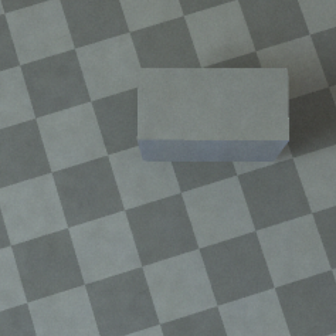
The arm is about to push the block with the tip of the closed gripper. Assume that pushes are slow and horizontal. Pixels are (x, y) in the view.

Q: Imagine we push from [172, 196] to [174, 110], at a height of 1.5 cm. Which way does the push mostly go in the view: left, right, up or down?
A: up

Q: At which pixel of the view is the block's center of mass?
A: [210, 118]

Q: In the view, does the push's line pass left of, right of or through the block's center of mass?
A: Left of it

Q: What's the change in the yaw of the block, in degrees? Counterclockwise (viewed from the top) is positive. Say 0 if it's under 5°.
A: -30
